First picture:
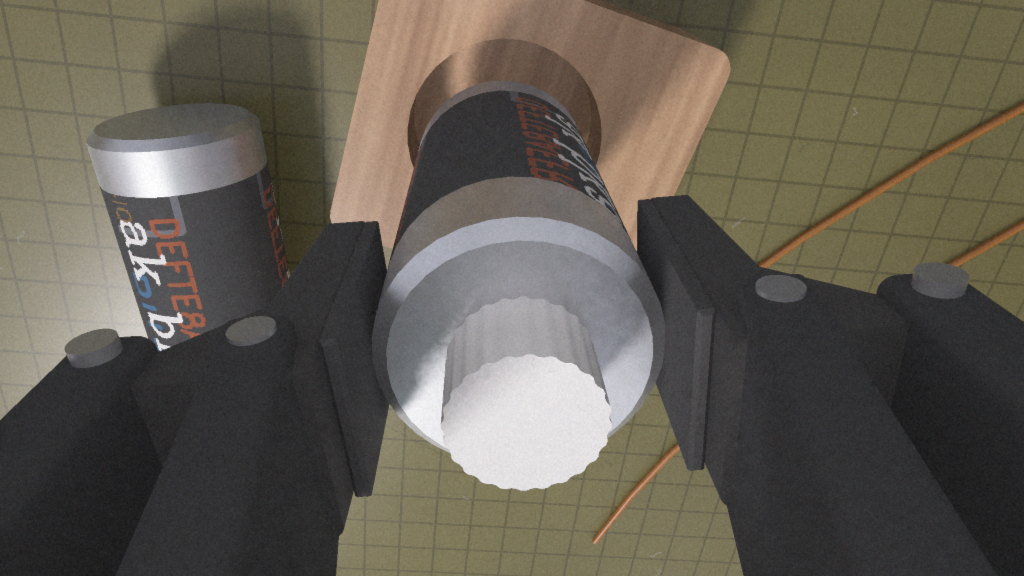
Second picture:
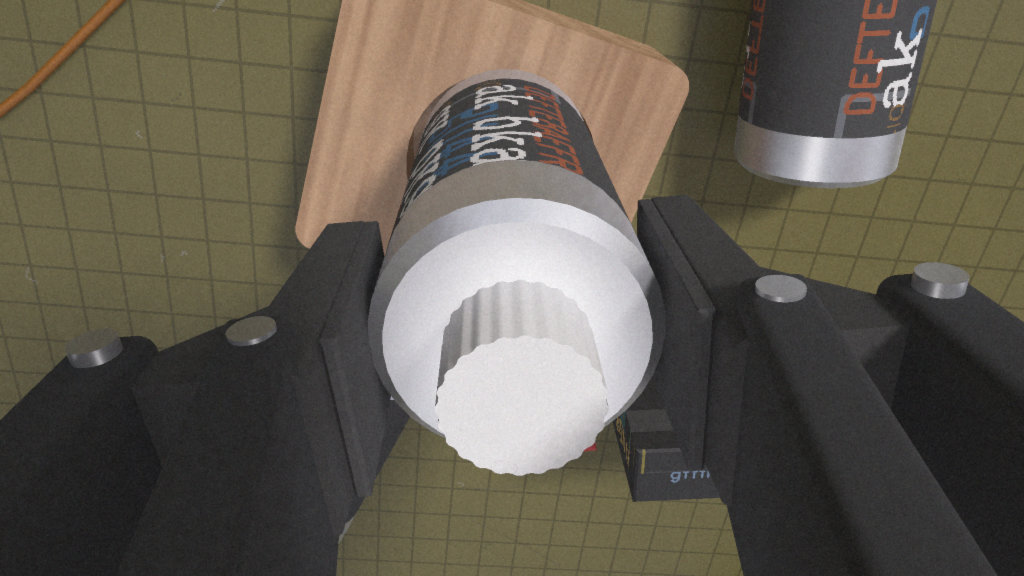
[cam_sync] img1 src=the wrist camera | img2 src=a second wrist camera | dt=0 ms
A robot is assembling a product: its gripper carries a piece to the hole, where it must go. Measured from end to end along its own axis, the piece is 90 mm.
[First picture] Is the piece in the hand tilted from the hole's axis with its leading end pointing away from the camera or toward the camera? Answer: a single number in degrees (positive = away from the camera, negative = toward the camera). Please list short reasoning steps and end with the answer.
If it were straight, the piece would be seen about 18° from end-on
It's seen about 18° from end-on
Its tail end leans 18 - 18 = 0°
Answer: 0

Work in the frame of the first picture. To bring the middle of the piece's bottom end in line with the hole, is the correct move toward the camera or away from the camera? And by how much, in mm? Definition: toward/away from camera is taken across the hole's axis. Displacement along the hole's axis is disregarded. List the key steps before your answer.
The first picture: leading end at [501, 162], hole at [505, 140]
The second picture: leading end at [505, 152], hole at [501, 169]
Let g be the gap along the axis, d the offset away from the first picture's camera, and s the offset to the right in the first picture
s ≈ -1.1 mm
In the first picture it looks 4.7 mm out along the axis: 0.28 g + 0.96 d + 0.01 s = 4.7
In the second picture it looks -3.7 mm out along the axis: 0.31 g - 0.95 d + 0.02 s = -3.7
Solving: g = 1.7 mm, d = 4.4 mm
Answer: 4.4 mm toward

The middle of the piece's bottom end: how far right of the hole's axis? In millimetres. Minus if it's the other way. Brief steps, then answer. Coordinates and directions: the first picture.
Leading end at [501, 162], hole at [505, 140]
Gap along the axis ≈ 1.7 mm
Pushed straight in, it lands at [501, 160]
Its miss has a component of 5.0 px left
Scale that way ≈ 4.55 px/mm
Offset = 5.0 / 4.55 = 1.1 mm
Answer: -1.1

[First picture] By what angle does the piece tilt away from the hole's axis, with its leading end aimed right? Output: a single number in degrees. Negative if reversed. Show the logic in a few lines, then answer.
Leading end at [501, 162]
50 mm back along its center line: [511, 261]
If it were straight, that would be at [509, 261]
The difference has a component of 1.8 px right
At about 6.41 px/mm, that's 1.8 / 6.41 = 0.3 mm
Its tail end leans asin(0.3 / 50) = 0° that way
Answer: 0
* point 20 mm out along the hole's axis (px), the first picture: [507, 169]
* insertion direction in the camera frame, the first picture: [-0.04, -0.47, 0.88]
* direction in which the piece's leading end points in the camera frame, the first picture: [-0.04, -0.47, 0.88]
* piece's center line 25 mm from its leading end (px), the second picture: [507, 192]
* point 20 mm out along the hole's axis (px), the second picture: [503, 202]
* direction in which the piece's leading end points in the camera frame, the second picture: [-0.03, -0.47, 0.88]
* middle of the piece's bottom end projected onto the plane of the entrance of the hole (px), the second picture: [505, 150]
